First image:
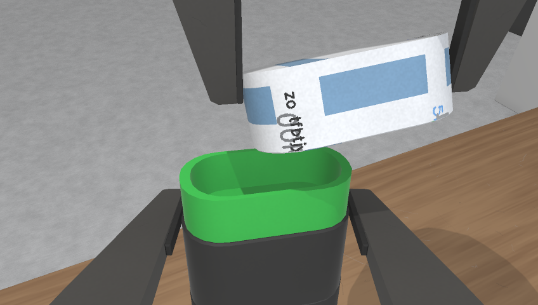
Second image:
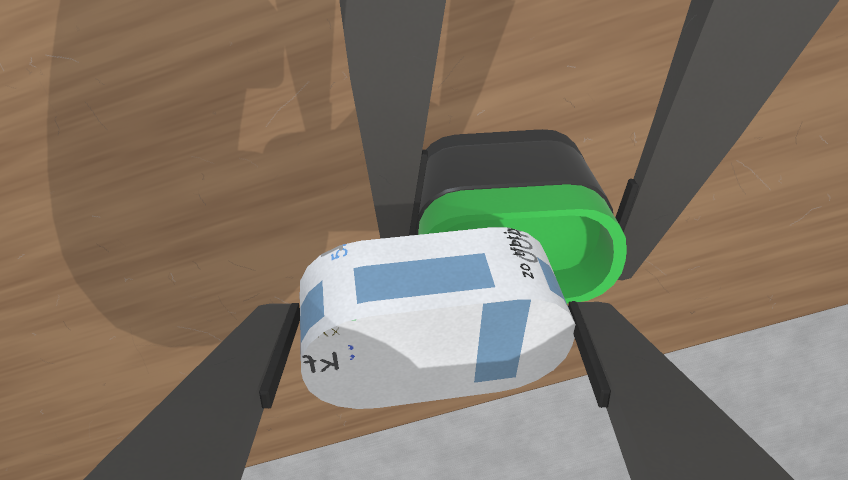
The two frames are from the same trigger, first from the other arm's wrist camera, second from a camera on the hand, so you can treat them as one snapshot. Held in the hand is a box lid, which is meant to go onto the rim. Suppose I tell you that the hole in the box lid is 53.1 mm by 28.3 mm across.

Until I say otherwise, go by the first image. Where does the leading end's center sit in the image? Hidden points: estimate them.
(349, 125)
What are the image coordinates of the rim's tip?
(266, 168)
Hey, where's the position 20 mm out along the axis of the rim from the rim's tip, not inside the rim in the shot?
(267, 107)
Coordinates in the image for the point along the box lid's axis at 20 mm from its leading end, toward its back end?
(339, 56)
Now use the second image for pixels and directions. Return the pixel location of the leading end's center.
(425, 284)
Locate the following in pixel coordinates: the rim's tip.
(521, 260)
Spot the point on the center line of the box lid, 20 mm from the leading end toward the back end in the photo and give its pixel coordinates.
(440, 354)
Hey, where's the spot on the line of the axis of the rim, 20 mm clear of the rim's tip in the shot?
(533, 306)
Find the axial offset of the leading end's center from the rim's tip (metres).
0.014 m
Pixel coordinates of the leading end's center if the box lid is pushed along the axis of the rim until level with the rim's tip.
(425, 254)
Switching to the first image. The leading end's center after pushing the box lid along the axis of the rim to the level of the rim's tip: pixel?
(344, 166)
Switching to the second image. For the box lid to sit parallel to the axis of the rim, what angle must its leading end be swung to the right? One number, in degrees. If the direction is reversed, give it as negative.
7
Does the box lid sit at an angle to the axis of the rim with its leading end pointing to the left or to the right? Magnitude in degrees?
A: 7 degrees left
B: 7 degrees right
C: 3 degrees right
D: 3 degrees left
A
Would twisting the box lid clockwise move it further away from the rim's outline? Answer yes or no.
Yes
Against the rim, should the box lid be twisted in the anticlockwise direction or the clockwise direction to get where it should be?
anticlockwise
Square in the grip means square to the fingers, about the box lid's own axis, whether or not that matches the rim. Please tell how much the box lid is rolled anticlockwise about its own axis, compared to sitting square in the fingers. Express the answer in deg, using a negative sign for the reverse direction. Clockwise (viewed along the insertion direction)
-1
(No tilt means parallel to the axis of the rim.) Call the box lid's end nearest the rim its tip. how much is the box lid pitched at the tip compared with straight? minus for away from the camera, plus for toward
+16°
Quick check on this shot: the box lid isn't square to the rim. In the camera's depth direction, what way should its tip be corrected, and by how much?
Away from the camera, 16°
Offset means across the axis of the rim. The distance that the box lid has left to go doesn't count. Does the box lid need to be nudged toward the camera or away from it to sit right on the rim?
Away from it
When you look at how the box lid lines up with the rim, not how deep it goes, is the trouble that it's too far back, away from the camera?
No
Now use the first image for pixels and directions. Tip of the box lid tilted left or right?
Right
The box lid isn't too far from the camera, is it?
Yes, it is.
